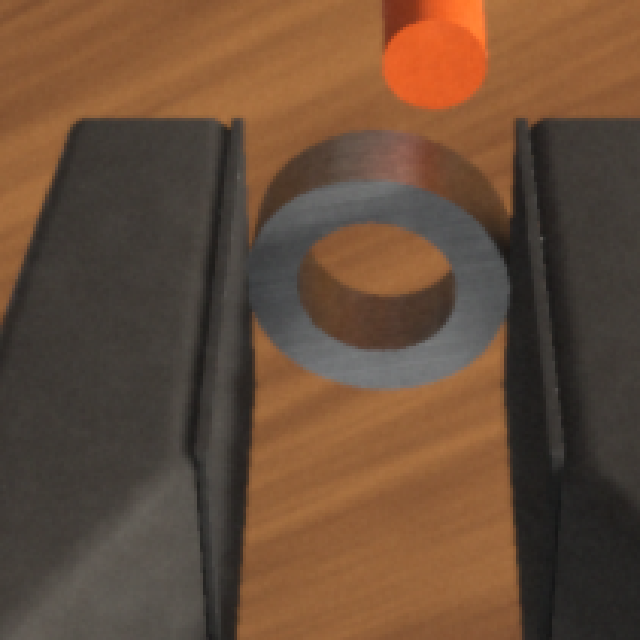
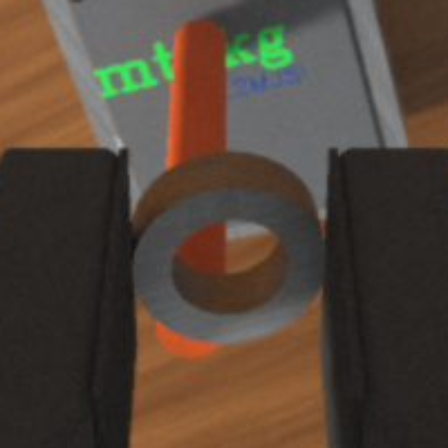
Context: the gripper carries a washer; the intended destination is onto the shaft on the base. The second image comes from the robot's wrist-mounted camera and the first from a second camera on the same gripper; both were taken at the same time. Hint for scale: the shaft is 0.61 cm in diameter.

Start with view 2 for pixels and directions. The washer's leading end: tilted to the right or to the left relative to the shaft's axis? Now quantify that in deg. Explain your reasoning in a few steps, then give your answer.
Leading end at (224, 228)
10 mm back along its center line: (235, 303)
If it were straight, that would be at (224, 304)
The difference has a component of 10.8 px to the right
At about 12.81 px/mm, that's 10.8 / 12.81 = 0.8 mm
Its rear end leans asin(0.8 / 10) = 5° that way, so its leading end points to the left
Answer: left, 5 deg

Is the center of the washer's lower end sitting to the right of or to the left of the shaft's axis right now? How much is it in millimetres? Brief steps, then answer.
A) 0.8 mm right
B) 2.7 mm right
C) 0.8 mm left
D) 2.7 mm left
Leading end at (224, 228), shaft at (191, 330)
Gap along the axis ≈ 0.8 mm
Pushed straight on, it lands at (224, 223)
Its miss has a component of 31.2 px to the right
Scale that way ≈ 11.59 px/mm
Offset = 31.2 / 11.59 = 2.7 mm
Answer: B

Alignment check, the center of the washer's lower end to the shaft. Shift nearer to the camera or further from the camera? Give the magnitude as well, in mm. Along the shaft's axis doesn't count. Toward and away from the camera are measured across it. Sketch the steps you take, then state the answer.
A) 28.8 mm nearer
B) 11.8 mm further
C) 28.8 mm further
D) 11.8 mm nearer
View 2: leading end at (224, 228), shaft at (191, 330)
View 1: leading end at (384, 234), shaft at (434, 64)
Let g be the gap along the axis, d the offset away from view 2's camera, and s the offset to the right in view 2
s ≈ 2.7 mm
In view 2 it looks -8.6 mm out along the axis: 0.64 g + 0.77 d - 0.01 s = -8.6
In view 1 it looks 10.3 mm out along the axis: 0.52 g - 0.85 d - 0.06 s = 10.3
Solving: g = 0.8 mm, d = -11.8 mm
Answer: B
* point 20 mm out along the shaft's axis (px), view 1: (443, 271)
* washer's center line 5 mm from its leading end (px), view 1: (377, 283)
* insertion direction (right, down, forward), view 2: [0.00, -0.58, 0.82]
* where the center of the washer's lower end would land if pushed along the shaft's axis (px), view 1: (384, 226)
